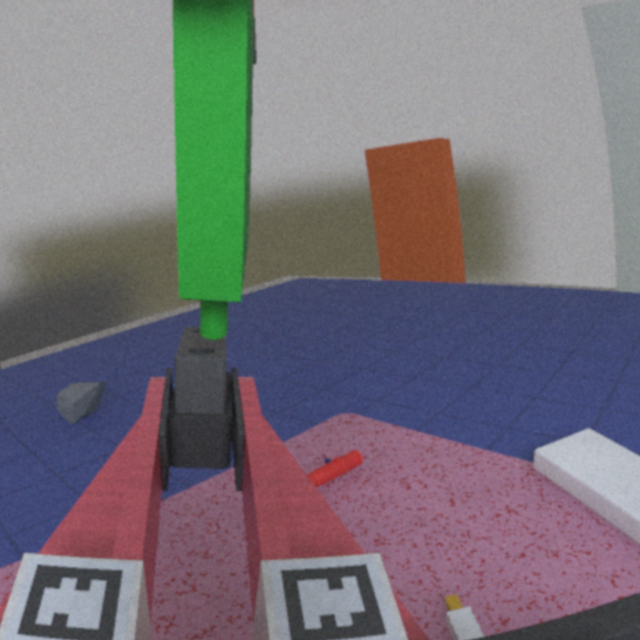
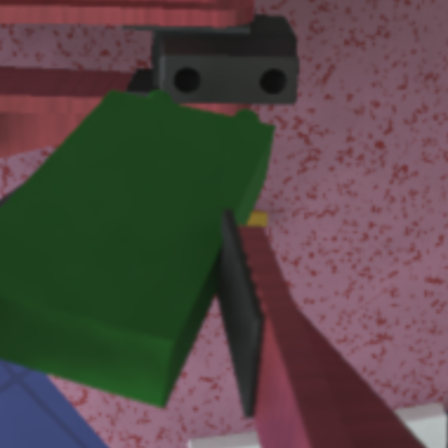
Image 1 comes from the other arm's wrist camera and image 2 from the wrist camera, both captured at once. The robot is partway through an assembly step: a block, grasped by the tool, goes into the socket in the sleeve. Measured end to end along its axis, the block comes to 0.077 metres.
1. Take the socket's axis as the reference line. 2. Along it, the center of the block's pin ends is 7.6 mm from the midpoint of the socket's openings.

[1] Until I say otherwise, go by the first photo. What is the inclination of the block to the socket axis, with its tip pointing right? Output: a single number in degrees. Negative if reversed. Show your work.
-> Tip at [218, 312]
50 mm back along its center line: [219, 65]
If it were straight, that would be at [220, 73]
The difference has a component of 2.0 px left
At about 5.26 px/mm, that's 2.0 / 5.26 = 0.4 mm
Its tail end leans asin(0.4 / 50) = 0° that way
So: 0
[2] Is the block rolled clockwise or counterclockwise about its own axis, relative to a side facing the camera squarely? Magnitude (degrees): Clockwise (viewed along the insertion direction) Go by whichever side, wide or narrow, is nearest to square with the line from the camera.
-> clockwise, 5°
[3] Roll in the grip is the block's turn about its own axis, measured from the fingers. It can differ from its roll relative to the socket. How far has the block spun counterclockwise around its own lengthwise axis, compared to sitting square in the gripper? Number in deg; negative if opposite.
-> -5
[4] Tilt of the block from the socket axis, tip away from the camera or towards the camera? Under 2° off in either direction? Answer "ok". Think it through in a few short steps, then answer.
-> If it were straight, the block would be seen about 79° from end-on
It's seen about 60° from end-on
Its tail end leans 79 - 60 = 19° towards the camera, so its tip points away from the camera
So: away
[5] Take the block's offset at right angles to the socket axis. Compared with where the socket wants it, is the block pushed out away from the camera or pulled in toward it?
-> Pulled in
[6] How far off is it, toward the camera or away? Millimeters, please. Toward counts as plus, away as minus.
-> +5.9 mm
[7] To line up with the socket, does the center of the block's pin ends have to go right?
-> no
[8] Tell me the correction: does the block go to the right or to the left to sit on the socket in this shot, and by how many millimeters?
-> To the left, 3.2 millimeters
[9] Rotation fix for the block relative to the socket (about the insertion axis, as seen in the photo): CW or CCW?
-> CCW
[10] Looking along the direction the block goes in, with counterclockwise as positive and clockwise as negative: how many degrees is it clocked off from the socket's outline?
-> -5°
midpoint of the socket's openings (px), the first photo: [203, 340]
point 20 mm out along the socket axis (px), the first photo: [203, 251]
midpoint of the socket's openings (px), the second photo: [230, 81]
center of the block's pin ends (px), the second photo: [203, 110]
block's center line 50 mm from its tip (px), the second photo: [120, 237]
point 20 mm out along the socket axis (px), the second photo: [241, 121]
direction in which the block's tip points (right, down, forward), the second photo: [0.34, -0.40, 0.85]
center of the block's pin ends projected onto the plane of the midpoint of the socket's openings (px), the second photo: [201, 95]
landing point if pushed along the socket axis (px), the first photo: [217, 347]
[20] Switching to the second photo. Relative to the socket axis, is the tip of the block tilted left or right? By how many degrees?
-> right, 18°
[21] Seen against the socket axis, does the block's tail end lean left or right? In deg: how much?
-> left, 18°
